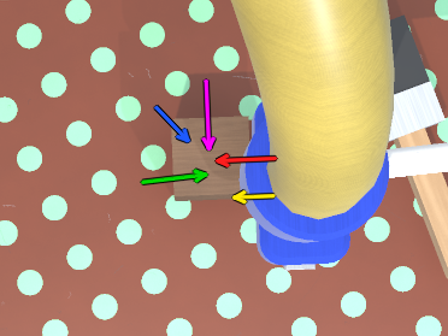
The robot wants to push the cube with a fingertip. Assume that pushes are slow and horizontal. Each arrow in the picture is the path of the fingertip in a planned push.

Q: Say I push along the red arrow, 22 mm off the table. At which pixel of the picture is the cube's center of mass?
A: (210, 160)

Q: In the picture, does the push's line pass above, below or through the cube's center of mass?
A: Through it

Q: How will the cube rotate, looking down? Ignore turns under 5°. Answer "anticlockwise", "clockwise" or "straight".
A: straight
